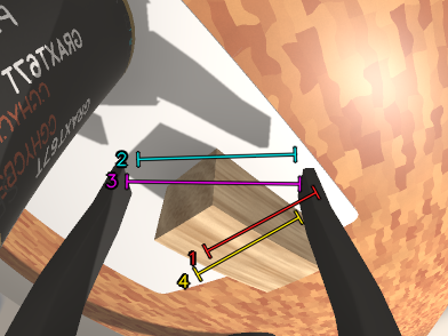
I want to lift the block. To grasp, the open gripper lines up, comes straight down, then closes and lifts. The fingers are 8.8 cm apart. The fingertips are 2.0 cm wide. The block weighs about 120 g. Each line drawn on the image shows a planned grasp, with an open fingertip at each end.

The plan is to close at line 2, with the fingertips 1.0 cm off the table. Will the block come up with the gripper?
No
